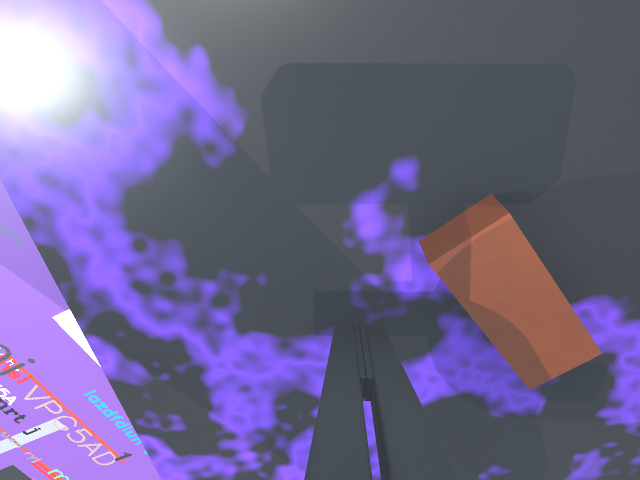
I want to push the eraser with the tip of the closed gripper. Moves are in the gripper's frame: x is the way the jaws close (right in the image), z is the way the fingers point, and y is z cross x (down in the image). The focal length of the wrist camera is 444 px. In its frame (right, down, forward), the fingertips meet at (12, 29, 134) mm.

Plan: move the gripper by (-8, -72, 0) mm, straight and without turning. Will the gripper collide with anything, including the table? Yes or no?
No

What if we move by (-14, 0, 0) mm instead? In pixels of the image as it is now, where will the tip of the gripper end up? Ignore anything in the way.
(312, 335)

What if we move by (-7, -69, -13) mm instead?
(350, 110)

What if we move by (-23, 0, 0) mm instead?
(281, 335)

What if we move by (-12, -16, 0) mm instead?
(321, 292)
